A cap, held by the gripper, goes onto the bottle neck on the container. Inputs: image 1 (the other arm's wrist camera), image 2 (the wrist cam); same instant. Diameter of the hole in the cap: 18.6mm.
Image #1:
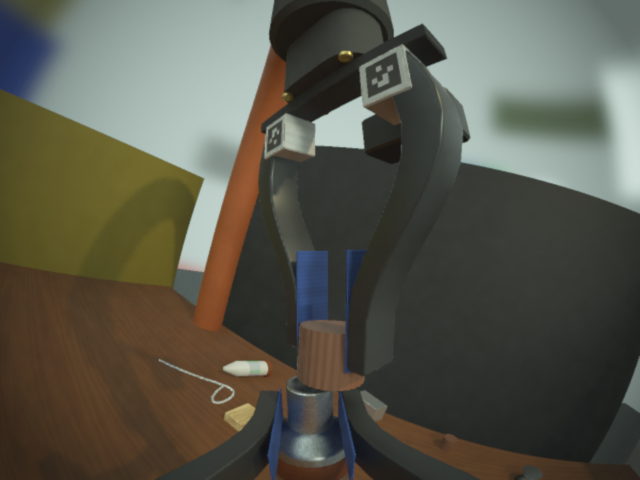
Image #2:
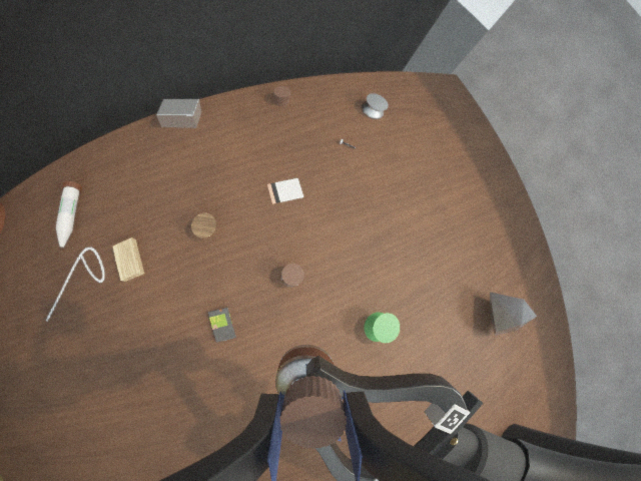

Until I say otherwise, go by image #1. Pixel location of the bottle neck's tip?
[309, 383]
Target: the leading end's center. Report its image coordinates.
[330, 377]
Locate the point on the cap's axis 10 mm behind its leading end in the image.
[332, 351]
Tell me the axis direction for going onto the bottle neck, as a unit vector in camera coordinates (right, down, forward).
[0.01, 1.00, -0.05]
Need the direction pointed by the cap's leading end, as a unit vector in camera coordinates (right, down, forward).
[-0.07, 0.99, -0.13]
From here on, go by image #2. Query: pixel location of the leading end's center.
[312, 400]
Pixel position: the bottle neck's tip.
[305, 411]
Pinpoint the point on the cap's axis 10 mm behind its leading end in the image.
[313, 411]
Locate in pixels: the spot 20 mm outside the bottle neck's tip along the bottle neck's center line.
[305, 439]
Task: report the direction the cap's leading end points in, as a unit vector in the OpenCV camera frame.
[-0.03, 0.12, 0.99]
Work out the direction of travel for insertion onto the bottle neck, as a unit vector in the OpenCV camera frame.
[-0.04, 0.01, 1.00]
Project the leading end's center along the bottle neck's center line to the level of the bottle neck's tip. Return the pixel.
[312, 398]
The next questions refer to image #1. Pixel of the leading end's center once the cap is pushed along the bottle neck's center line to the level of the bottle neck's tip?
[330, 380]
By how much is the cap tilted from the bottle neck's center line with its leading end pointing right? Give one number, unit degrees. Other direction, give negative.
-4.5
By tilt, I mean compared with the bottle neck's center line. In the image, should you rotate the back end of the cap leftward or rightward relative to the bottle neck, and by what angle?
Leftward, 4.5°
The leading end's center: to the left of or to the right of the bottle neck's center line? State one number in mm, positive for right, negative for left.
7
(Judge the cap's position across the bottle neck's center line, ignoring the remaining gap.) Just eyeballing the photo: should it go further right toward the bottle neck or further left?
It should go further left.
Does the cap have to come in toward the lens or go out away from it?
in
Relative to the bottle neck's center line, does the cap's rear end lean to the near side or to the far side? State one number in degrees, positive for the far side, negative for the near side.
4.3
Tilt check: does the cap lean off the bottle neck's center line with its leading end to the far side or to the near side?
near side
